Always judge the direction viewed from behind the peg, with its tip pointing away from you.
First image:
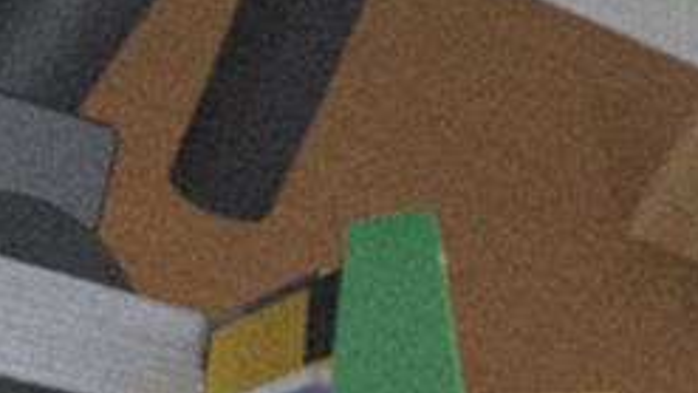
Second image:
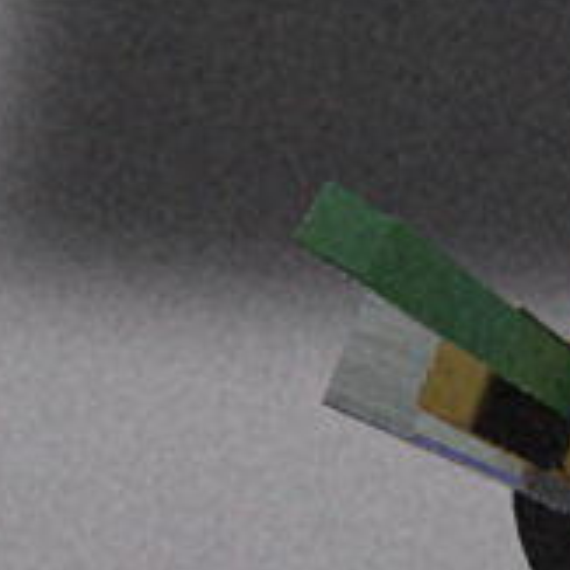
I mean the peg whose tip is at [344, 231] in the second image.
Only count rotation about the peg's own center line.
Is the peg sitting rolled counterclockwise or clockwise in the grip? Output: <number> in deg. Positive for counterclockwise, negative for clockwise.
9
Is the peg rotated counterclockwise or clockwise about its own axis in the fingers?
counterclockwise
